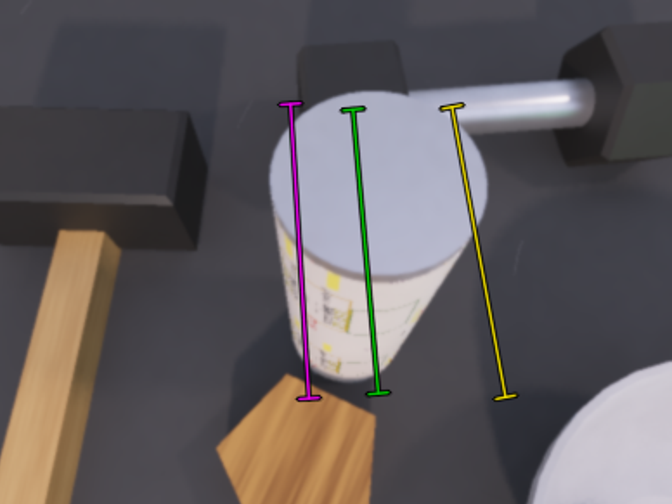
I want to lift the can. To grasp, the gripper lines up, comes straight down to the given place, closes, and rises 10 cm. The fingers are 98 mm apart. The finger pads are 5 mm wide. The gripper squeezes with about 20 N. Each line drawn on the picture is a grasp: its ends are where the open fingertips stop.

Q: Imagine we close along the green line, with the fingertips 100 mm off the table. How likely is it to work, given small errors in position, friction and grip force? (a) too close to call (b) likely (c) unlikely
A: b
